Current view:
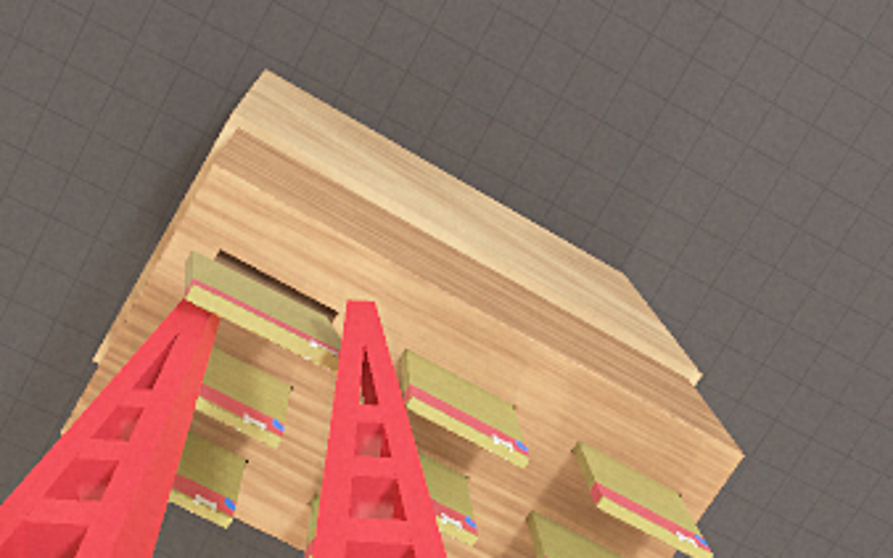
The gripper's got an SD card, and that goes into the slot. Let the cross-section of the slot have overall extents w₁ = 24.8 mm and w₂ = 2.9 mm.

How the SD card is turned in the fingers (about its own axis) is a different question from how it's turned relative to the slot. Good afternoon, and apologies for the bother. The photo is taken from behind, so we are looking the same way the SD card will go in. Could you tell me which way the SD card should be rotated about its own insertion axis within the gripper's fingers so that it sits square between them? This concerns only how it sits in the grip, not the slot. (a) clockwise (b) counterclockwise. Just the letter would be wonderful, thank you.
b
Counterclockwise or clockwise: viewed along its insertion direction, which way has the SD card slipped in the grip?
It has slipped clockwise in the grip.
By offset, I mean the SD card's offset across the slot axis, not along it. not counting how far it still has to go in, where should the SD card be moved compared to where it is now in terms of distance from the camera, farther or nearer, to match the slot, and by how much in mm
farther, 7.7 mm
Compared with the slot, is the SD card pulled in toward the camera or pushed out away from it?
Pulled in
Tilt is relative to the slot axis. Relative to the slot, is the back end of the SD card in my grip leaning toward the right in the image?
Yes
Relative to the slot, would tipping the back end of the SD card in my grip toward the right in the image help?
No
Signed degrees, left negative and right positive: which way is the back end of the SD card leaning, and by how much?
+7°
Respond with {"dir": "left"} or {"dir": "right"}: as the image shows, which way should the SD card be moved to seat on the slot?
{"dir": "right"}
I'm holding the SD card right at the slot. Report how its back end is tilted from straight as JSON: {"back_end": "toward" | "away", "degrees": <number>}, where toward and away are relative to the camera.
{"back_end": "toward", "degrees": 12}
